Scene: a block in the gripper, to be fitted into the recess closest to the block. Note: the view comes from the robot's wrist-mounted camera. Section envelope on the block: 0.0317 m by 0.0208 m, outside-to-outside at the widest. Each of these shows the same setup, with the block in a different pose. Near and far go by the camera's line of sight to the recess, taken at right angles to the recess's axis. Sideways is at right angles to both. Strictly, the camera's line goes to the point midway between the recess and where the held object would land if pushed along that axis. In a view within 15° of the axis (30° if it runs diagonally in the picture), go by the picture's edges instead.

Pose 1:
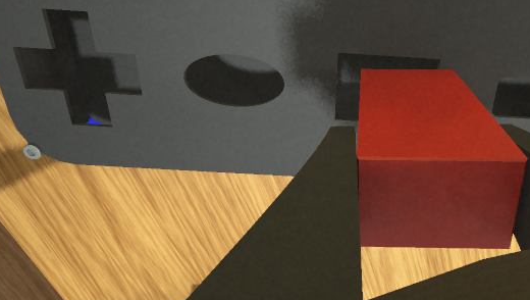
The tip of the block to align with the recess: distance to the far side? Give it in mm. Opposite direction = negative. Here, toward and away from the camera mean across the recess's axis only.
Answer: -4.1
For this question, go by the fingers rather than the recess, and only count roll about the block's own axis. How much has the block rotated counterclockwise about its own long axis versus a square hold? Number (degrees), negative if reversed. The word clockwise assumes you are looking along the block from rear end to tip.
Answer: 0
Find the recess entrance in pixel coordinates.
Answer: (385,90)
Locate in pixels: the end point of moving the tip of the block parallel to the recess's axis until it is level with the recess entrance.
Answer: (404,96)

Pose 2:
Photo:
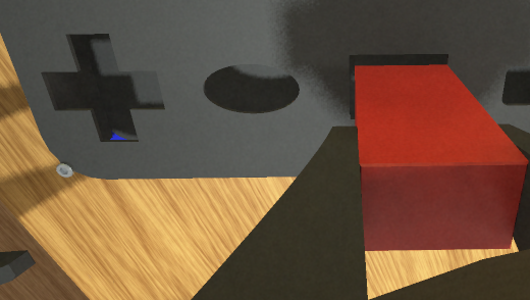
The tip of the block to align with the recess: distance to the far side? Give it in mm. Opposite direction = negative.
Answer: 0.0
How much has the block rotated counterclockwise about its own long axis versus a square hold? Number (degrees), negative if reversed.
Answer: 0
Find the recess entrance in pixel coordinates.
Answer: (397,87)
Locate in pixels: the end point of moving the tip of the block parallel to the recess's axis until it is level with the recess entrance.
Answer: (397,87)

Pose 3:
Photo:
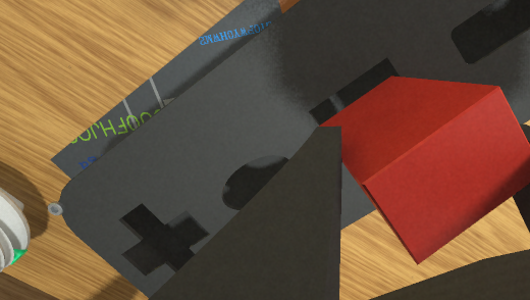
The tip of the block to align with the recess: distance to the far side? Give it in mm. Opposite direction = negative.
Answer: -2.4
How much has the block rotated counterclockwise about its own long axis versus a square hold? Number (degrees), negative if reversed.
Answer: +33
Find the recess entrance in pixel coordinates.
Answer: (365,111)
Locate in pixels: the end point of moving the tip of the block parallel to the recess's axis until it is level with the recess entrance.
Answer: (370,118)

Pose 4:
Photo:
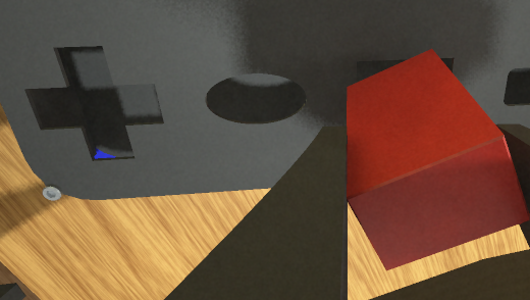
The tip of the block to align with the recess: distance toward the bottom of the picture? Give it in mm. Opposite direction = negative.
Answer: +1.9
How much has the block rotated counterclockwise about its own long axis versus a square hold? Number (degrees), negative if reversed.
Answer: +24
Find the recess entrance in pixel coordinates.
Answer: (404,92)
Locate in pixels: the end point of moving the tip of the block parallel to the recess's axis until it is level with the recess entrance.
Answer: (396,88)

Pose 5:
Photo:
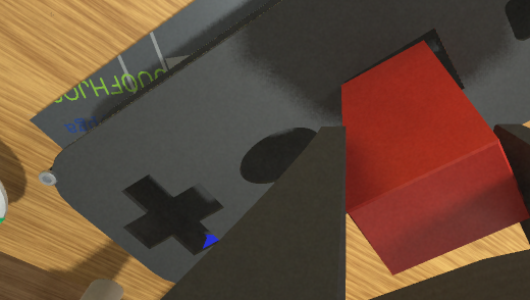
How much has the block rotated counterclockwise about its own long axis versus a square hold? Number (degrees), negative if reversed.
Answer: +29
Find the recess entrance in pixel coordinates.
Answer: (404,85)
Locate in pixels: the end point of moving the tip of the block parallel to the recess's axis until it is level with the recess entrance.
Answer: (394,87)

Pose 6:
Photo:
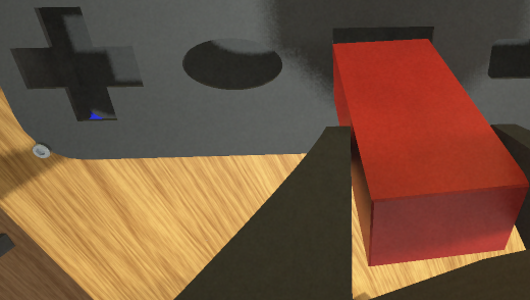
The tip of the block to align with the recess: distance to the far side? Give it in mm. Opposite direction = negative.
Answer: +1.1
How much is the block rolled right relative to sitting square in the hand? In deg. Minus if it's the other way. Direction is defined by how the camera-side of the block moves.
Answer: +1
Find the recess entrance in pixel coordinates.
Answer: (382,61)
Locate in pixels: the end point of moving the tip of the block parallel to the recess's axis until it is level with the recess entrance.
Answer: (376,61)

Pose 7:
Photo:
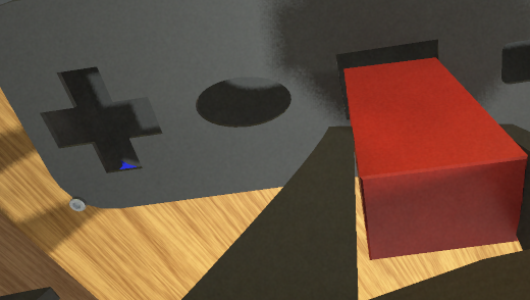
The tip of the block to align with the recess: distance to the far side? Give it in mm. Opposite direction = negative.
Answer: -2.6
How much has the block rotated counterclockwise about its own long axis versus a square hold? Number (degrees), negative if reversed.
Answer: +6
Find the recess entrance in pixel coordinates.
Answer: (390,81)
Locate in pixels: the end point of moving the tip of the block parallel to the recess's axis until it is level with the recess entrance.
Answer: (390,88)

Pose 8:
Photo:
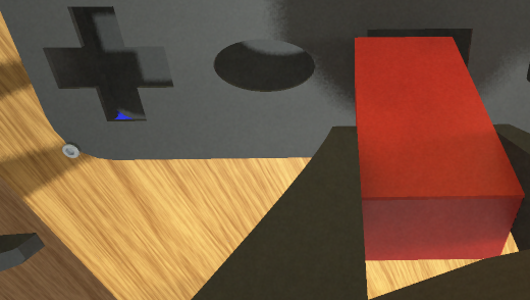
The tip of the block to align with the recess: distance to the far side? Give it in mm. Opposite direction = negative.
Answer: +4.0
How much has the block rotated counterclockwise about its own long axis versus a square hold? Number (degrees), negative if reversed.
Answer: 0
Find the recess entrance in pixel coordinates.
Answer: (417,64)
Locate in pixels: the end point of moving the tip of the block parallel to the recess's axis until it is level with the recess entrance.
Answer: (399,61)
